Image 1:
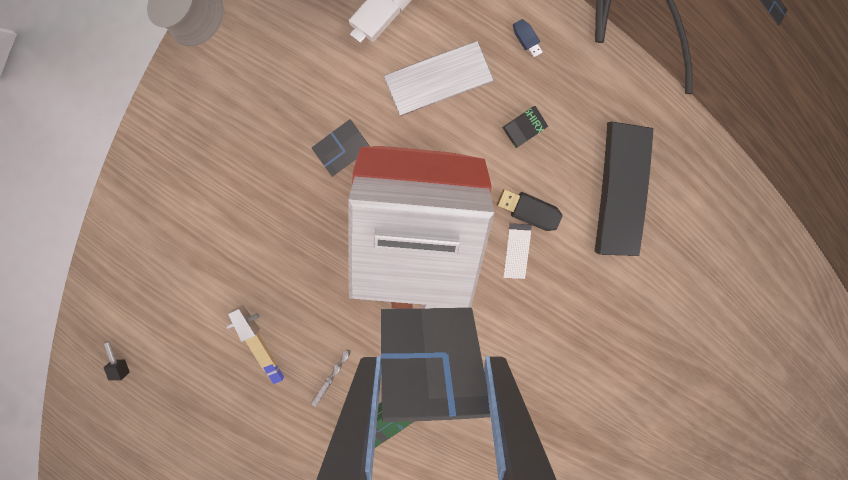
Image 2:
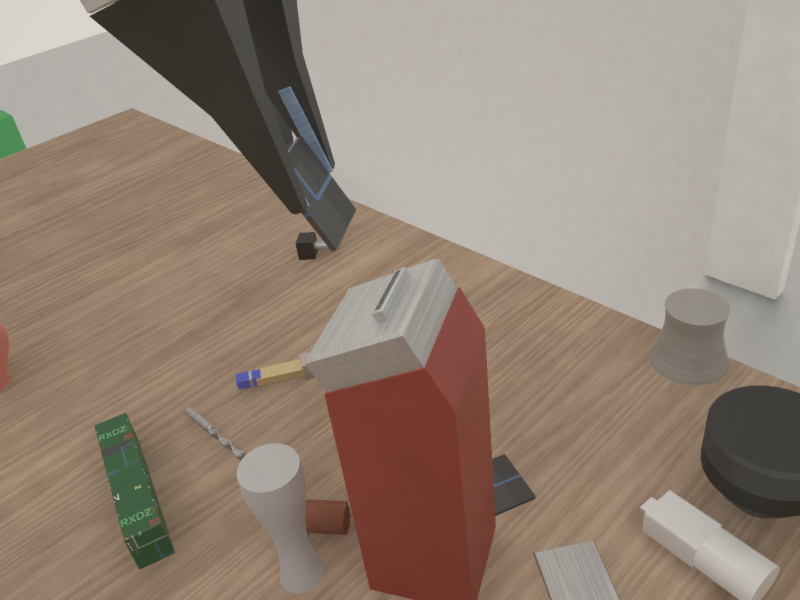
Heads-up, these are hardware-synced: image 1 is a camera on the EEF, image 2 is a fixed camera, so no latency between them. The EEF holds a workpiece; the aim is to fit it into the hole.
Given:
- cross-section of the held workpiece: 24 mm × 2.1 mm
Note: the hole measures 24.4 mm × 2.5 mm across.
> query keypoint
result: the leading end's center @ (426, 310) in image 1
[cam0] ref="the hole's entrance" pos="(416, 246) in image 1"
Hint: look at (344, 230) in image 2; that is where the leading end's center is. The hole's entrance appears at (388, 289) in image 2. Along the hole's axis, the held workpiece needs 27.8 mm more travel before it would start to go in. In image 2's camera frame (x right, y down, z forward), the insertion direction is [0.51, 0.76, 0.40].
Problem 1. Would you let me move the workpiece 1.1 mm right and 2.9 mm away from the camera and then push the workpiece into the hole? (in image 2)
Not yet. Tilt the workpiece's tail end 4 degrees right and 3 degrees away from the camera, pivoting on its leading end. Turn it 3 degrees clockwise, as seen from its tail end. Then make that move, and push it straight in.

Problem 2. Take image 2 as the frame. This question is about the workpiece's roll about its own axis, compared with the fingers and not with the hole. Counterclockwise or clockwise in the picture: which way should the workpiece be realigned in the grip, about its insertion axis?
counterclockwise

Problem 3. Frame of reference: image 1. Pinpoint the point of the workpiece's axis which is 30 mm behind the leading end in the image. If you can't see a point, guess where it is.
(436, 410)

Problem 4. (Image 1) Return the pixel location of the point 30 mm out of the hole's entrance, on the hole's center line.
(414, 317)

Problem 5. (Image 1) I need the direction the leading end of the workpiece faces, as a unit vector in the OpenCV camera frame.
[-0.07, -0.63, 0.77]

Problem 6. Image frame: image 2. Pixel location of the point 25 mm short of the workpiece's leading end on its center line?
(300, 171)

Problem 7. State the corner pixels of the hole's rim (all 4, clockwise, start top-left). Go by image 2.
(395, 270), (401, 268), (379, 308), (374, 310)

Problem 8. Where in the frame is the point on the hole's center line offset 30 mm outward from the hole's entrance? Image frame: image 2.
(342, 221)

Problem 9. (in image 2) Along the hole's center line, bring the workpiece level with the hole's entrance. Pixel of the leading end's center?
(387, 293)

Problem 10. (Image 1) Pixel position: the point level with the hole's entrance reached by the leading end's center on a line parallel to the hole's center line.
(426, 244)
